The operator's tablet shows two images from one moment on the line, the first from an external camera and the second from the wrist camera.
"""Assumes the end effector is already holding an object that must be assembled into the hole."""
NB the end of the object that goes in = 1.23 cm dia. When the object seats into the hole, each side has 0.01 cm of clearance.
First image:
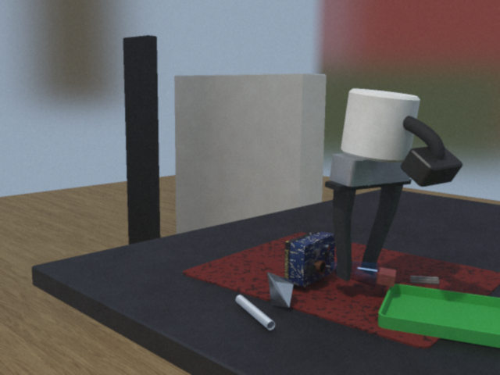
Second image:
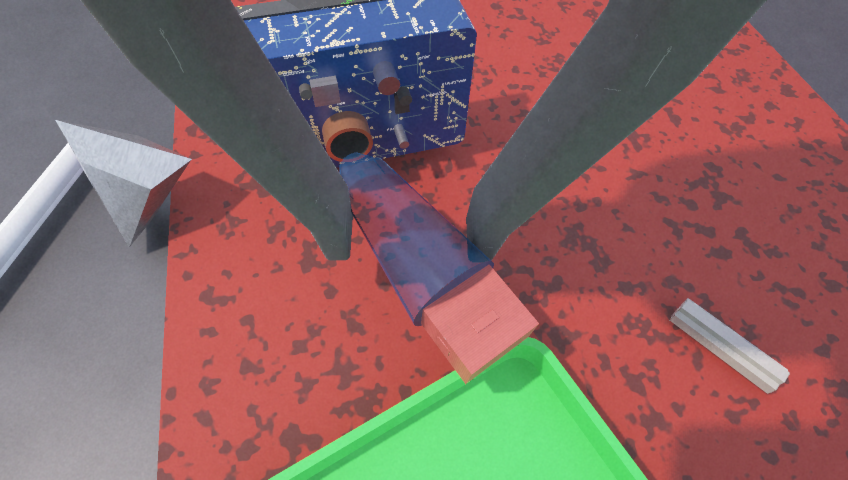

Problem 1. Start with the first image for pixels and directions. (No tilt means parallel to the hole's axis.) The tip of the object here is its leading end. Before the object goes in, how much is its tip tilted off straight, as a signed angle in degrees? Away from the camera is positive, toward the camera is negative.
-21°
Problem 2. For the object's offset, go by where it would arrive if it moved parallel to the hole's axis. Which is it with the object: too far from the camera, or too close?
Too close to the camera, 3.0 mm.
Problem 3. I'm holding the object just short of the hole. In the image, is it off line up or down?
up
